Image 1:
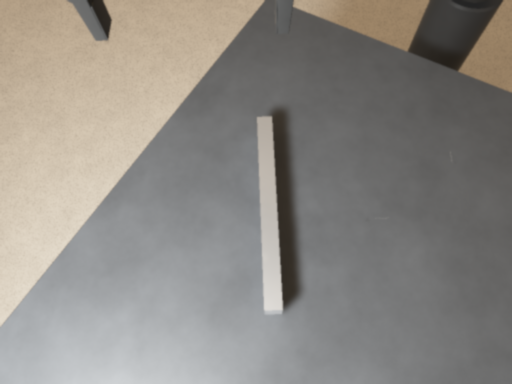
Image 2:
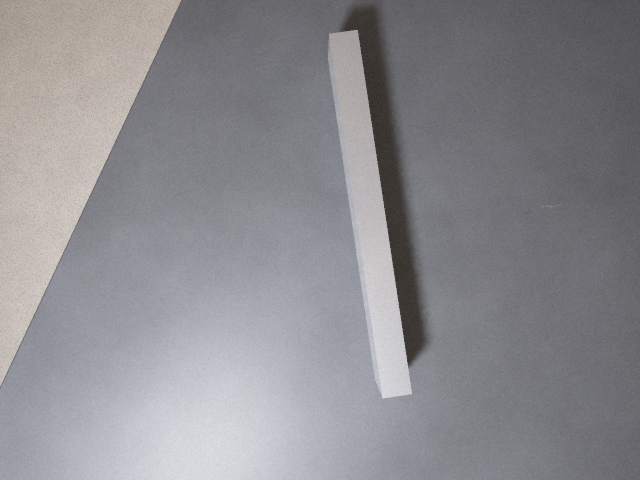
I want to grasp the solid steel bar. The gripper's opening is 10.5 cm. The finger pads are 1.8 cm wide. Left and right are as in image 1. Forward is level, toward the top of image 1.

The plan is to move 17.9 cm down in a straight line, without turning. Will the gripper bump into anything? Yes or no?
No
